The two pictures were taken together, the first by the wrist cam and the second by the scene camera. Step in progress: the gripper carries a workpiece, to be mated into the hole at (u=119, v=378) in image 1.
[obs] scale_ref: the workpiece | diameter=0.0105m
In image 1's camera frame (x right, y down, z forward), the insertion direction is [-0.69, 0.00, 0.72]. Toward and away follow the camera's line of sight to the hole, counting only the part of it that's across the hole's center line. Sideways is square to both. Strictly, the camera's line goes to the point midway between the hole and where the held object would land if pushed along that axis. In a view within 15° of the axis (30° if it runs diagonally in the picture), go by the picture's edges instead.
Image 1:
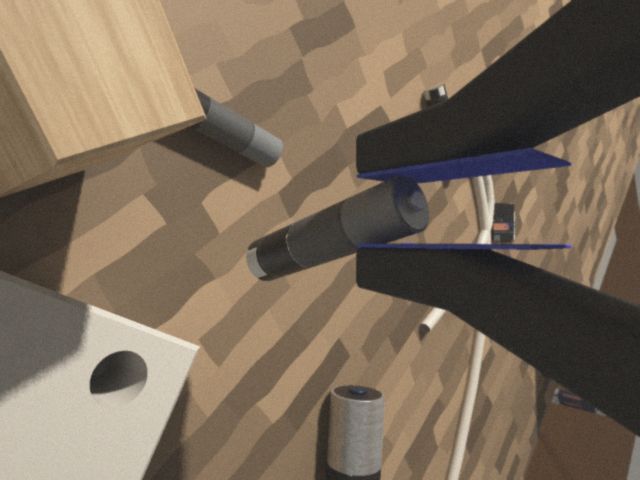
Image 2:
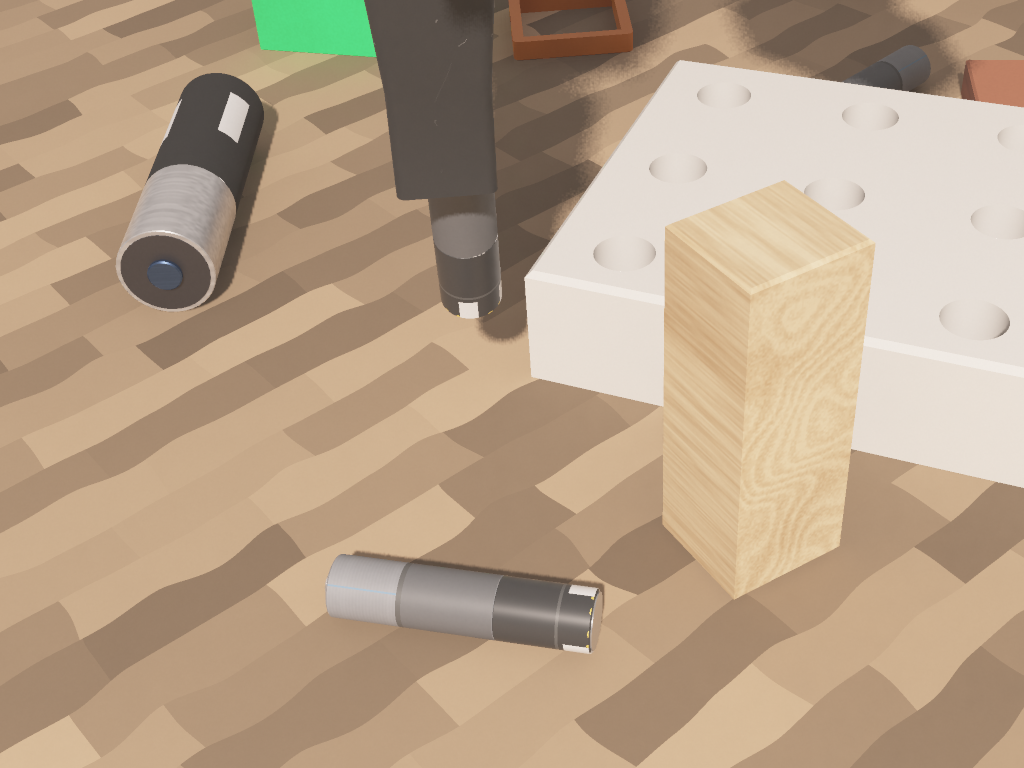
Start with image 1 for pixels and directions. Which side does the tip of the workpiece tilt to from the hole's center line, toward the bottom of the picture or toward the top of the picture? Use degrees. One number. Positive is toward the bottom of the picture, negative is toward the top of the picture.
13.9
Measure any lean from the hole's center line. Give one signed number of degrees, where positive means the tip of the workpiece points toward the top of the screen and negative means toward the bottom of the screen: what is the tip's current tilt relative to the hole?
-13.9
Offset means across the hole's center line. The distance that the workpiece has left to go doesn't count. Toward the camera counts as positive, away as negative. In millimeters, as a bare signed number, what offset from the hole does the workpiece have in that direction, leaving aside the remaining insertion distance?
-19.1
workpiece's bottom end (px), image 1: (263,260)
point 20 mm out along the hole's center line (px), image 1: (158,404)
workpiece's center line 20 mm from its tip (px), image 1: (318,239)
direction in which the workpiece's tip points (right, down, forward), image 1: [-0.67, 0.26, 0.70]
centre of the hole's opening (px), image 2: (624,253)
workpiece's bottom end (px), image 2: (471,295)
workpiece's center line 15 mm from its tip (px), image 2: (465,237)
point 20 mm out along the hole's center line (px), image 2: (623,161)
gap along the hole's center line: 11.3 mm
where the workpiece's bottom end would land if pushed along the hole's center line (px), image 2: (476,347)
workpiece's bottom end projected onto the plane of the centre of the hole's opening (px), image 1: (238,258)
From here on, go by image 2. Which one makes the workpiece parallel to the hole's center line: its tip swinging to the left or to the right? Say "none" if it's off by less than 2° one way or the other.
none
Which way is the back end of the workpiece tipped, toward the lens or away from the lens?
Toward the lens
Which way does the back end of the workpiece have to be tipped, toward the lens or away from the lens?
Away from the lens
